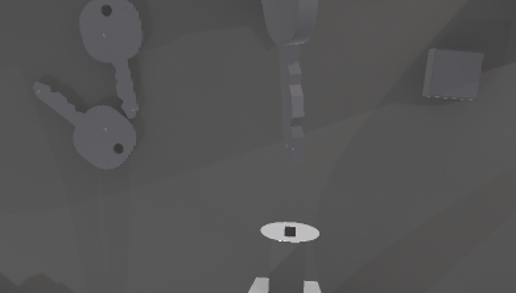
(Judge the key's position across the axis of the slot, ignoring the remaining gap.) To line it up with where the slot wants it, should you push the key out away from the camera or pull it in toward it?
Push out

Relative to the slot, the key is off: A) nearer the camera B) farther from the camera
A

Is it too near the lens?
Yes

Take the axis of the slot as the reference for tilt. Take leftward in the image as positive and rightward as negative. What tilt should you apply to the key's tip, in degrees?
7°
